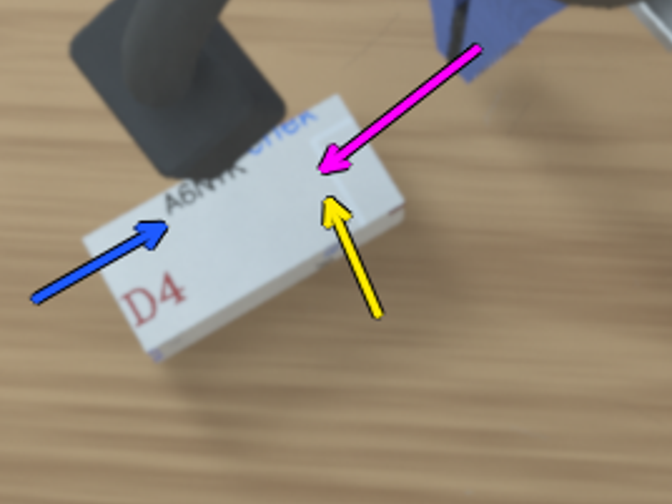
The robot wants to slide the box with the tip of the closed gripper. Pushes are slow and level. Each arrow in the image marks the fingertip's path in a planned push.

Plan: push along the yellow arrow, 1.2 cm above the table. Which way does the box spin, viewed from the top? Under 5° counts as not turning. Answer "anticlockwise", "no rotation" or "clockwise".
anticlockwise
